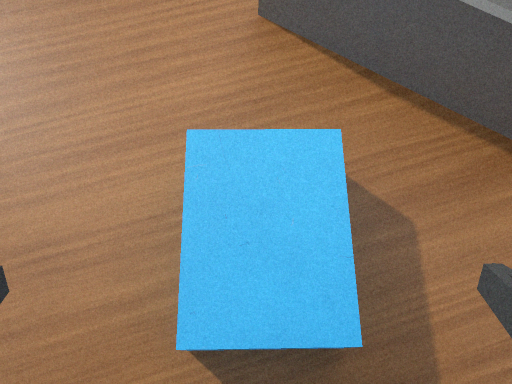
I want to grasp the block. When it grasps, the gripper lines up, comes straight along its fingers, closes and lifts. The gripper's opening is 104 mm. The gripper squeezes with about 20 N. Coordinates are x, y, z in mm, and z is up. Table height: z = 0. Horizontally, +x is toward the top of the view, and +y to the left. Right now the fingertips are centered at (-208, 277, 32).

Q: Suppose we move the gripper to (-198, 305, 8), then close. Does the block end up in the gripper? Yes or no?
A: No
